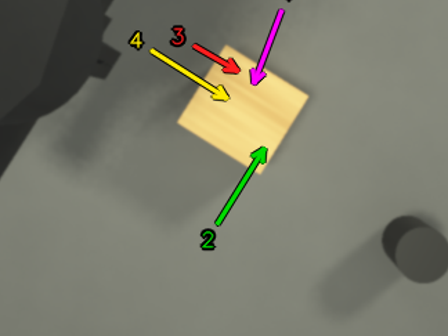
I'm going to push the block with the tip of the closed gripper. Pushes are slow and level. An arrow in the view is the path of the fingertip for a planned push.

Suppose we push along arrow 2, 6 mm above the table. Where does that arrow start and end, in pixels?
From (217, 223) to (263, 149)

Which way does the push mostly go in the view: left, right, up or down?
up

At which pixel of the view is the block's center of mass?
(244, 109)

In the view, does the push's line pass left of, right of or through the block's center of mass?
Right of it

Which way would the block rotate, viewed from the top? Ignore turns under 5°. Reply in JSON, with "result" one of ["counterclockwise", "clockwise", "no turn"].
{"result": "counterclockwise"}
